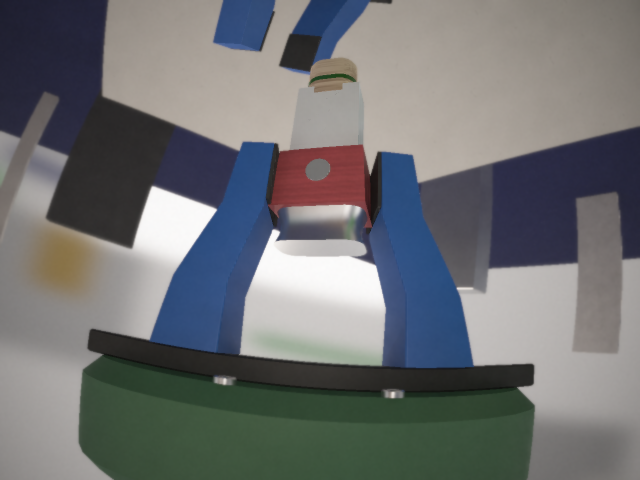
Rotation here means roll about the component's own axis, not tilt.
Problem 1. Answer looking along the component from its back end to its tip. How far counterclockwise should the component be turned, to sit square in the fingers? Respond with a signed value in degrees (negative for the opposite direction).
-15
